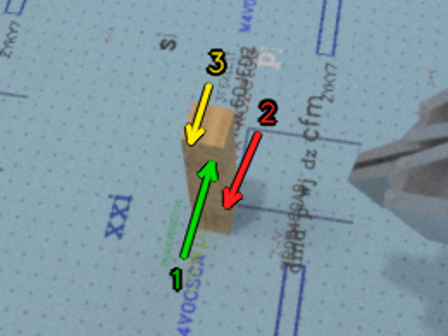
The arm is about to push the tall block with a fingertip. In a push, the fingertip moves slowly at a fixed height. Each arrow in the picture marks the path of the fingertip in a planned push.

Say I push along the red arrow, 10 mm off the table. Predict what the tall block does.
It slides, and turns clockwise by about 45° (seen from above).
